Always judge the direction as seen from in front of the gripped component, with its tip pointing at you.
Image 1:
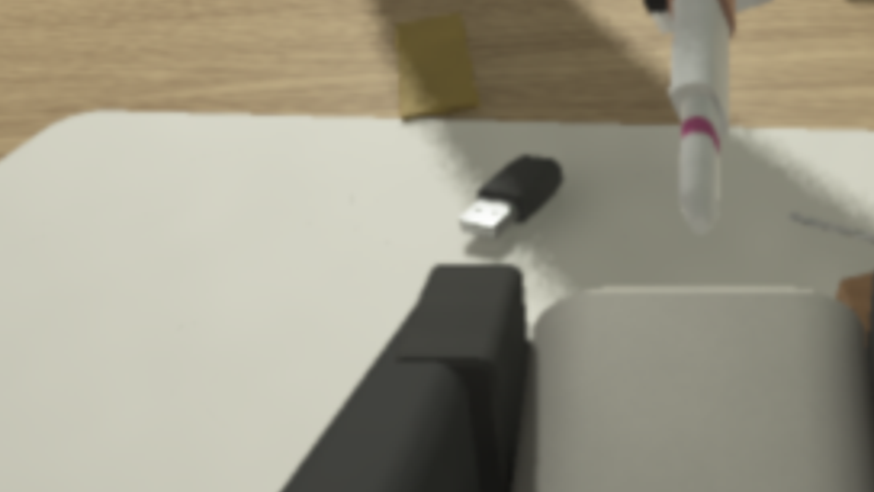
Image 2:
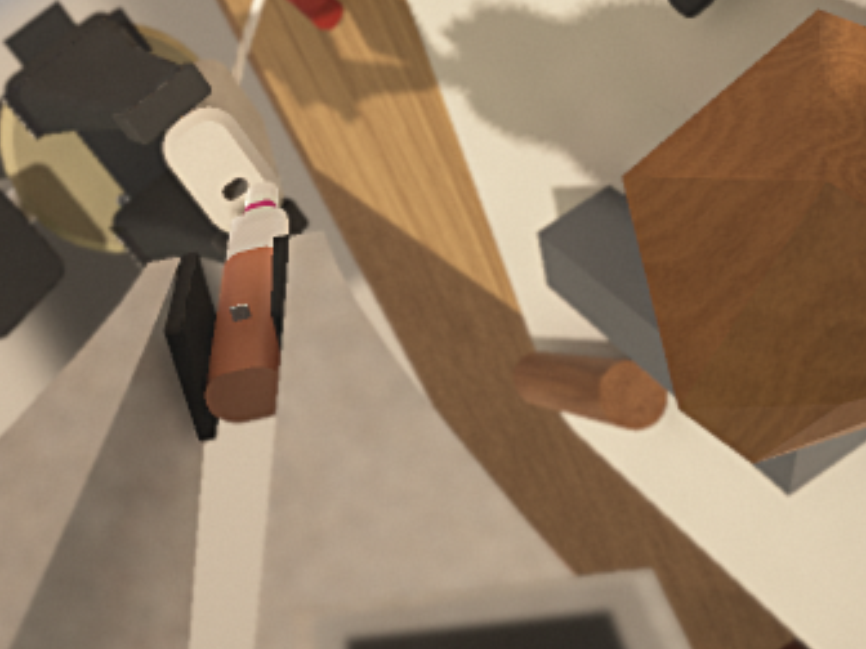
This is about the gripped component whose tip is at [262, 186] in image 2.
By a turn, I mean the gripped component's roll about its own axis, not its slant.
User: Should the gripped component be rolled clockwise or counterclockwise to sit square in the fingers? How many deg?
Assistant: Counterclockwise, 4°
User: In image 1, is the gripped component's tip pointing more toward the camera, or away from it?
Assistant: Toward
